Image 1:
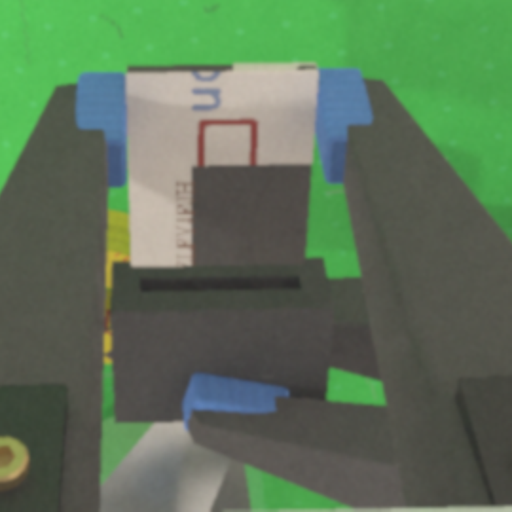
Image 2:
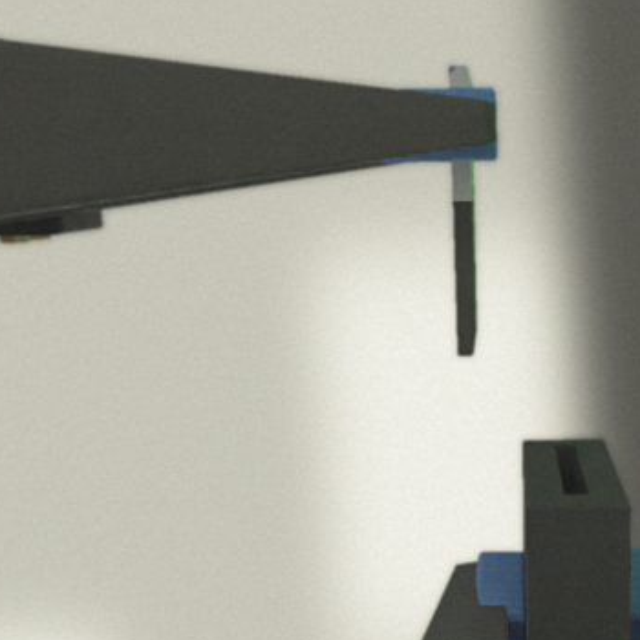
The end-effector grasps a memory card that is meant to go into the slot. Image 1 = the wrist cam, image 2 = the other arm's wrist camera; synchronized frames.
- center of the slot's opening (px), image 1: (219, 283)
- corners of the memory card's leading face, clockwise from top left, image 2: (462, 329), (478, 329), (474, 357), (456, 357)
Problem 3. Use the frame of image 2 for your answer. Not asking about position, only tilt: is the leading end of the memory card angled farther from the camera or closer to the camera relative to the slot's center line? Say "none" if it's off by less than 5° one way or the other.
none
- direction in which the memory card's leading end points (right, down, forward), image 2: [0.01, 0.97, 0.24]
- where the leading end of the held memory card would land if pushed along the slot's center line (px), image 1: (216, 345)
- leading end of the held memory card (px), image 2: (468, 342)
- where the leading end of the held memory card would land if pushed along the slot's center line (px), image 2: (470, 466)
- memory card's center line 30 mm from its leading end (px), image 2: (461, 91)
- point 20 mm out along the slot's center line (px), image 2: (570, 311)
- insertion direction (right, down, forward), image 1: [0.02, 0.87, 0.50]
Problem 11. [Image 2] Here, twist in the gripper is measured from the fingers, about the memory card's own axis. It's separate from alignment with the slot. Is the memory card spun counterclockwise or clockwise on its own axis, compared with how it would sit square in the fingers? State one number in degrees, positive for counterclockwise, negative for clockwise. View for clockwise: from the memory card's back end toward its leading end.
0
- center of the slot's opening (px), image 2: (570, 467)
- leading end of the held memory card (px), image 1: (217, 261)
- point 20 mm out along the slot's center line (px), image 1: (221, 181)
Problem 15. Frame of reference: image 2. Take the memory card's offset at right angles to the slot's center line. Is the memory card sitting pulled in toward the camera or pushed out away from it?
Pushed out away from the camera, 1.0 mm.
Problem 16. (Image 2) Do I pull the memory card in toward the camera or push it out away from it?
Pull it in toward the camera, 1.0 mm.
